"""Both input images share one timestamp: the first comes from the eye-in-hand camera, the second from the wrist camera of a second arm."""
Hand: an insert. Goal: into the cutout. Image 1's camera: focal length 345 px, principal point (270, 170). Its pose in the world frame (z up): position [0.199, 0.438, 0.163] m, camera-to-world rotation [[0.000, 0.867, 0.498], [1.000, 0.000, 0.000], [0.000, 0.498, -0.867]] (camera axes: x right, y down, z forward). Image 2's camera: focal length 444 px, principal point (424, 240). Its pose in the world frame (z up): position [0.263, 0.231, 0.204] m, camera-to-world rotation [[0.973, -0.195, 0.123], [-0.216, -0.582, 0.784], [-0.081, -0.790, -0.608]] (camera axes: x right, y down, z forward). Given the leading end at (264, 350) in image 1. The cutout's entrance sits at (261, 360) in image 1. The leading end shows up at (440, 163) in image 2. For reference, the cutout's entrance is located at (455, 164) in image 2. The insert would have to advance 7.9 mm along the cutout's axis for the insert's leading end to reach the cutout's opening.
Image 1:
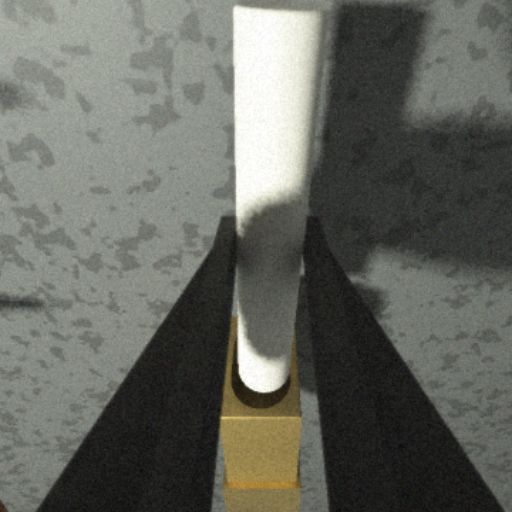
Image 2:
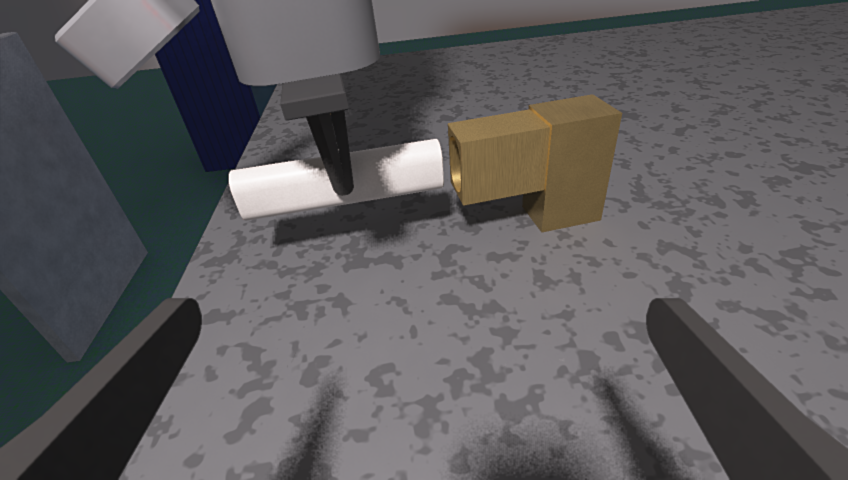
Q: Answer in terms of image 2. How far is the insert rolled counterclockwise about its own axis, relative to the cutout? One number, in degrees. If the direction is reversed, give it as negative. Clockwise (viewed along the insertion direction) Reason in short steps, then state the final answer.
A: Across its leading end, its midline runs from (438, 141) to (441, 185)
Matched to the cutout, that would run from (438, 141) to (441, 185)
So it's rolled about 0°
Final answer: 0
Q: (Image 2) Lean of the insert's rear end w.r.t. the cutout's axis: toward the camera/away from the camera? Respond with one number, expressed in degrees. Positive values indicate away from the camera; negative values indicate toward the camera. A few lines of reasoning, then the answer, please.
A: If it were straight, the insert would be seen about 79° from end-on
It's seen about 81° from end-on
Its rear end leans 81 - 79 = 2° away from the camera, so its leading end points toward the camera
Final answer: 2
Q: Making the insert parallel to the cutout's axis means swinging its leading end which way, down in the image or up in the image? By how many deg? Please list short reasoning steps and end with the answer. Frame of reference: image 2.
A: Leading end at (440, 163)
50 mm back along its center line: (345, 179)
If it were straight, that would be at (345, 180)
The difference has a component of 1.8 px up in the image
At about 1.97 px/mm, that's 1.8 / 1.97 = 0.9 mm
Its rear end leans asin(0.9 / 50) = 1° that way, so its leading end points down in the image
Final answer: up, 1°
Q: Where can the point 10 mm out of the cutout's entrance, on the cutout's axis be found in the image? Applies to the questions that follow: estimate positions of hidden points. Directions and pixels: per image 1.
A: (261, 342)
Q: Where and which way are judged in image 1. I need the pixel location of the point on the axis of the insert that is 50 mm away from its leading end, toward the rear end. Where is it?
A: (270, 233)
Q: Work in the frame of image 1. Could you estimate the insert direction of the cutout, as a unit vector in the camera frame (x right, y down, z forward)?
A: [0.00, 0.87, 0.50]
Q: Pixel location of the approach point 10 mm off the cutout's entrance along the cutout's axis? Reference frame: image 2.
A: (436, 167)
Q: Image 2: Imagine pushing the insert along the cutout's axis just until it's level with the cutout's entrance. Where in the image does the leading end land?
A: (454, 161)
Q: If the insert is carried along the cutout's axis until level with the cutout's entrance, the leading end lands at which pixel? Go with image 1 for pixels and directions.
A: (264, 364)
